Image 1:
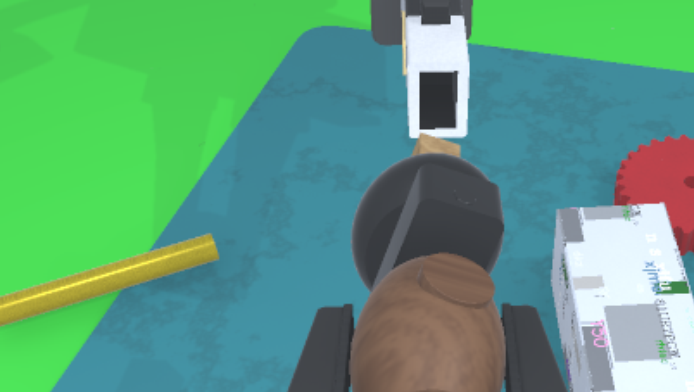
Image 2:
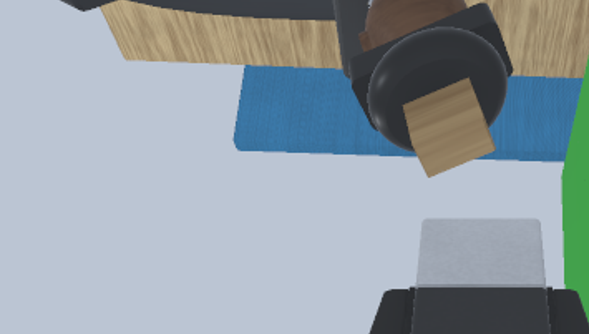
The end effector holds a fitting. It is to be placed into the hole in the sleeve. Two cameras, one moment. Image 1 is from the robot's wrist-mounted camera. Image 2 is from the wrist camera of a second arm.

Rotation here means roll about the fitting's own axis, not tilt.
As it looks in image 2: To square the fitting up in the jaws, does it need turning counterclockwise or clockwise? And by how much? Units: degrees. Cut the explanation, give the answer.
20° clockwise
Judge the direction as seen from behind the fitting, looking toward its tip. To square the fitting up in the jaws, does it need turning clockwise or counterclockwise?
counterclockwise
